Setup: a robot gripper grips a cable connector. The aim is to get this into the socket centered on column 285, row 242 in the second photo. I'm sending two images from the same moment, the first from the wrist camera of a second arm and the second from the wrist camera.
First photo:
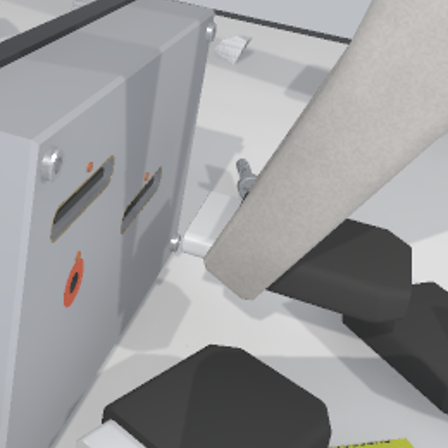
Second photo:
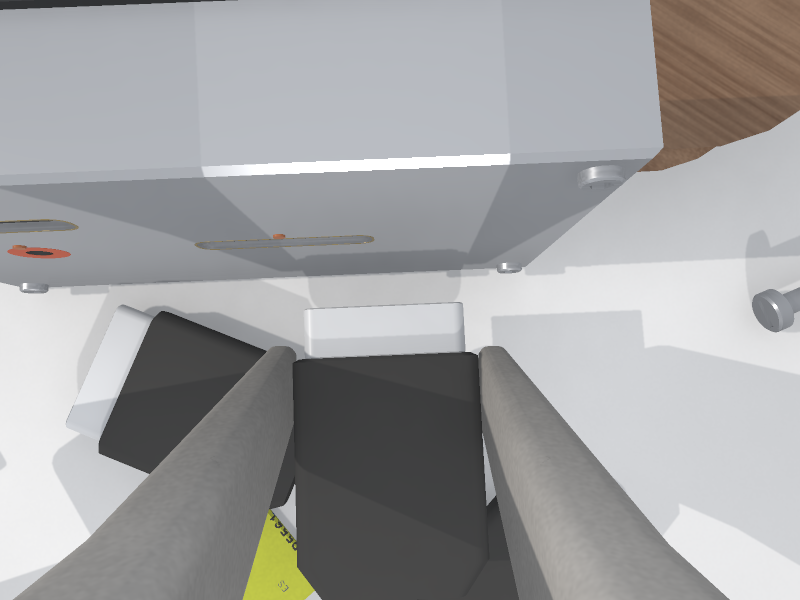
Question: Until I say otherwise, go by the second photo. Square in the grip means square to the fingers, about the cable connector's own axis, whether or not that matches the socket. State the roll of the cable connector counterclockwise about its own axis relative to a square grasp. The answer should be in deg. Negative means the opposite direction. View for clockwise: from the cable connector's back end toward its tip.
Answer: 0

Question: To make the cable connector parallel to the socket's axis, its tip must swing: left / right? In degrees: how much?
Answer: 0°

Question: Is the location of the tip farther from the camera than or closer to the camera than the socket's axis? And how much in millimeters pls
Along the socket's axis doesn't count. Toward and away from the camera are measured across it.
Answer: 8.0 mm farther

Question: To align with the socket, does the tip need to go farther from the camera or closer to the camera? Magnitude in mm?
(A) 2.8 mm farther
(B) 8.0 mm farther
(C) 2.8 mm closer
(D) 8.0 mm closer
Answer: D
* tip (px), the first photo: (196,219)
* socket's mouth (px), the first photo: (142,198)
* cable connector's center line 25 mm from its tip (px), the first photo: (295,248)
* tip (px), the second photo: (383,306)
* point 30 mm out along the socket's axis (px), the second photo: (289,419)
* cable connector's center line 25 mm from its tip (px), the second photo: (388,443)
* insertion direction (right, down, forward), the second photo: [-0.04, -0.99, 0.11]
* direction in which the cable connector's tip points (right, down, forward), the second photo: [-0.04, -0.99, 0.11]
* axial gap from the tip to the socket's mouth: 10.8 mm
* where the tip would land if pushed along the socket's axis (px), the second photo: (381,249)
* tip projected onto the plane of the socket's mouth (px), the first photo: (156,207)

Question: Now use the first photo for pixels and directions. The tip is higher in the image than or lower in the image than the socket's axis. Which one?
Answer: lower
